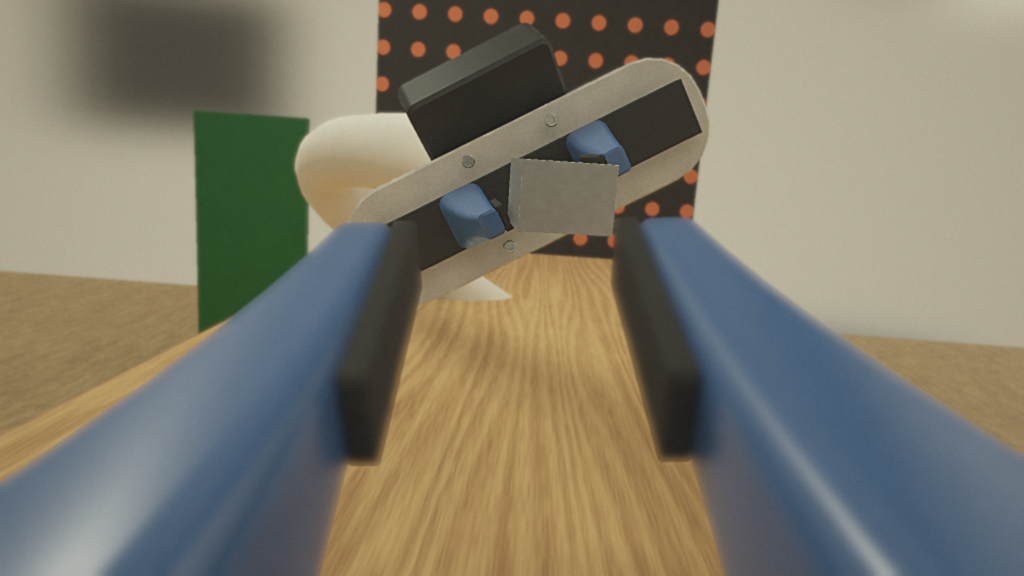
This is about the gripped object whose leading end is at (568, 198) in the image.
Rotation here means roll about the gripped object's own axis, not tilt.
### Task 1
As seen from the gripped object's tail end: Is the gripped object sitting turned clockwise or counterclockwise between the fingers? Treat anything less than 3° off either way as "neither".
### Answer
counterclockwise
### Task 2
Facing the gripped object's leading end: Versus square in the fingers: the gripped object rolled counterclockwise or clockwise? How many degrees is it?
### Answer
30° clockwise
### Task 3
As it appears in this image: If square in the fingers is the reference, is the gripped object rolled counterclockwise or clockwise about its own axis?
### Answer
clockwise
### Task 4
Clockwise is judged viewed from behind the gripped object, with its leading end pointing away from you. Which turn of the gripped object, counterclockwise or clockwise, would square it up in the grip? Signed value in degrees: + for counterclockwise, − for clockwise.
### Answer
-30
